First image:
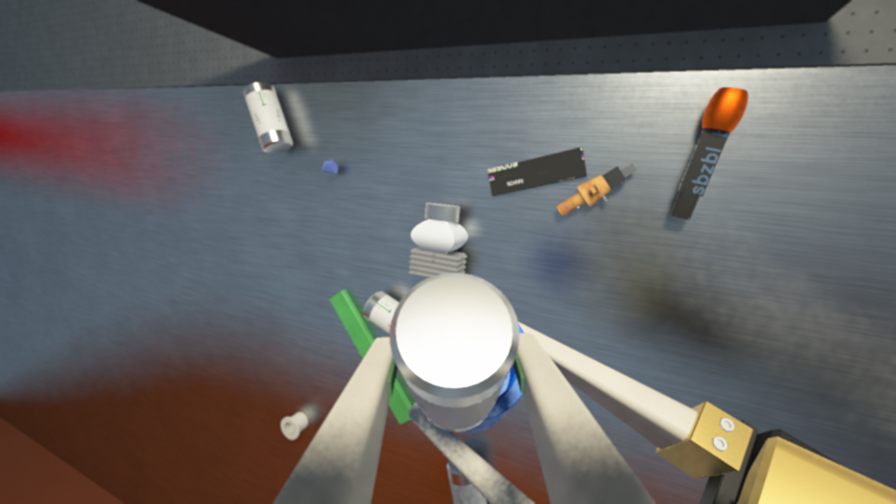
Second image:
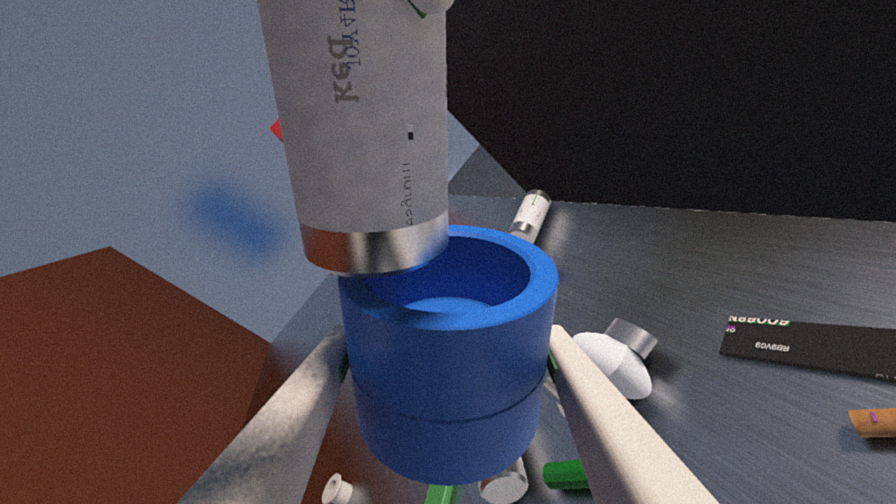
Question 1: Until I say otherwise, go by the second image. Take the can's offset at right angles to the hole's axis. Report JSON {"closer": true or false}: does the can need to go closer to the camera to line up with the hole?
{"closer": false}

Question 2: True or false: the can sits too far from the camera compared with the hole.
False

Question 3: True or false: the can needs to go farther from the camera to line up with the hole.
True

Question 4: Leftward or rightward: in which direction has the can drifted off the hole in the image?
Leftward
